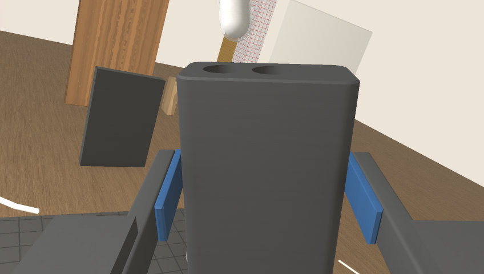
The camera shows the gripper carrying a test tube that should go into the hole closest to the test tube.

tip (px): (236, 41)
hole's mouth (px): (223, 68)
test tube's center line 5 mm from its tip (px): (235, 20)
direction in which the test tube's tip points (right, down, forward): [0.03, 0.99, 0.15]
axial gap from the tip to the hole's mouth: 7 mm
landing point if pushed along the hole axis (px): (236, 71)
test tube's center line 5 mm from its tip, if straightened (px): (236, 20)
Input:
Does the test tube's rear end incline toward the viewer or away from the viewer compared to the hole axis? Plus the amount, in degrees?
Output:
away, 14°
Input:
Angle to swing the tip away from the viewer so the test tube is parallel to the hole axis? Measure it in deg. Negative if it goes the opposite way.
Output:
14
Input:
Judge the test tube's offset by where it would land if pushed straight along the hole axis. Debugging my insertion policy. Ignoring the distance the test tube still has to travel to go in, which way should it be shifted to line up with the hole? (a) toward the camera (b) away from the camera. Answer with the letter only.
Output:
b
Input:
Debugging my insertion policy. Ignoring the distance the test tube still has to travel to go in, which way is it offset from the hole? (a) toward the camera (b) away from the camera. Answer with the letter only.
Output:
a
